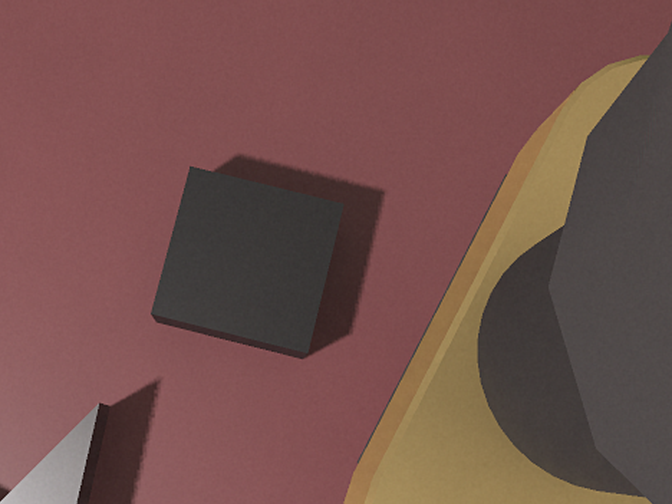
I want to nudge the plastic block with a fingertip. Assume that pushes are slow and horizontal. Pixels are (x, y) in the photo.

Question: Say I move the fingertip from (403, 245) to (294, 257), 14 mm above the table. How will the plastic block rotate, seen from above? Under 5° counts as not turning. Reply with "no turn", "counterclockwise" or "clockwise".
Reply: no turn
